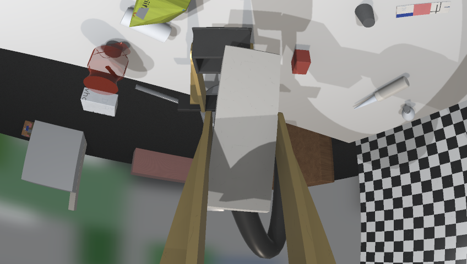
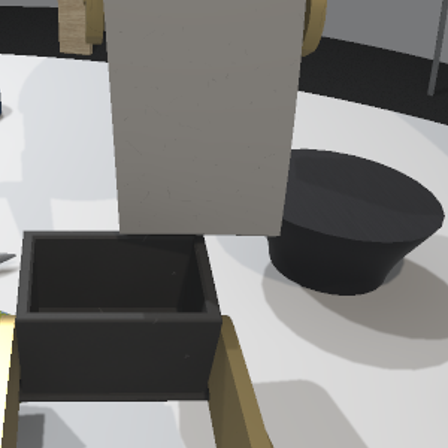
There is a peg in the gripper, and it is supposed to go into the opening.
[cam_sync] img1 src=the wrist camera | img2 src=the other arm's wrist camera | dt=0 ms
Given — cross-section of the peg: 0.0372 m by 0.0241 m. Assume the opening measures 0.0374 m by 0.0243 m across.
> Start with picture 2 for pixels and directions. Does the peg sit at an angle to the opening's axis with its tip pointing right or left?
Right
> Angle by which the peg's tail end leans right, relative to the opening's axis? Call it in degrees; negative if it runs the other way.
-6
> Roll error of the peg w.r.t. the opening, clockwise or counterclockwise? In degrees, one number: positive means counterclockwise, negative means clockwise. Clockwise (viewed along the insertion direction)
-6
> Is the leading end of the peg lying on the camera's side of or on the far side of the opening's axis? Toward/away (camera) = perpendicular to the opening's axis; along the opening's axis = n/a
Far side
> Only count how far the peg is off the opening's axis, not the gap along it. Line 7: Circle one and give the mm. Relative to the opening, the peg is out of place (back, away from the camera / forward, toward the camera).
Back, away from the camera, 24.1 mm
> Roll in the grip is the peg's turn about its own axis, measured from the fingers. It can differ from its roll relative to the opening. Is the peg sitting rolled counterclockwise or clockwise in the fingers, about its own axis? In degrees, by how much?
Clockwise, 6°
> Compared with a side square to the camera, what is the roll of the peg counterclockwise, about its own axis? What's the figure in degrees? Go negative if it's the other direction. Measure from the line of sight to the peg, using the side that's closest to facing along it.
3
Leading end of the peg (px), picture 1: [250, 57]
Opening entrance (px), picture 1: [221, 66]
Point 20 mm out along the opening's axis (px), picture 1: [220, 89]
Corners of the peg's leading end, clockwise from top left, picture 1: [227, 45], [278, 54], [270, 67], [224, 60]
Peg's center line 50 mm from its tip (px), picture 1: [243, 126]
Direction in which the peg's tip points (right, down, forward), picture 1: [0.11, -0.97, 0.20]
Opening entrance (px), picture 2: [116, 271]
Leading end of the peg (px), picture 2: [198, 207]
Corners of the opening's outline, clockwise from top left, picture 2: [34, 237], [193, 238], [207, 310], [29, 310]
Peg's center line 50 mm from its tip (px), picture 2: [201, 13]
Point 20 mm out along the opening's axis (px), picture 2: [121, 197]
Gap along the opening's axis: 0.0025 m
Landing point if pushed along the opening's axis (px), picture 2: [197, 216]
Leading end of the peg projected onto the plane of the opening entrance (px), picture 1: [250, 53]
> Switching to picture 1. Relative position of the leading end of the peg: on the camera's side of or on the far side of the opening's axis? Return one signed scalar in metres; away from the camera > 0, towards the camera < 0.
-0.0205
